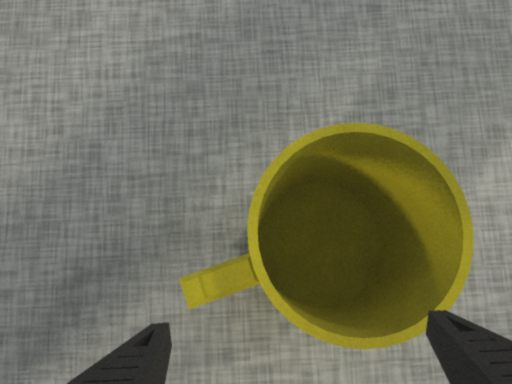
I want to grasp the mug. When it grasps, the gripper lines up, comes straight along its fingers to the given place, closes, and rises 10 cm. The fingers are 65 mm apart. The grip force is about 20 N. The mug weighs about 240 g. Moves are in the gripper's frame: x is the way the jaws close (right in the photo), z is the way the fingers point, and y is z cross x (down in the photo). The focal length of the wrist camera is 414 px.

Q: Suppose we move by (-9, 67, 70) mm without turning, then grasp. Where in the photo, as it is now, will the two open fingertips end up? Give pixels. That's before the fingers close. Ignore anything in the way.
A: (191, 351) and (330, 344)

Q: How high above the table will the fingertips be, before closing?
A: 42 mm

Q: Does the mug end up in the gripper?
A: No.

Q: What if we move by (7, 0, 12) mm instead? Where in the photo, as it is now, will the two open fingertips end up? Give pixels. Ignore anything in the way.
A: (202, 305) and (434, 294)
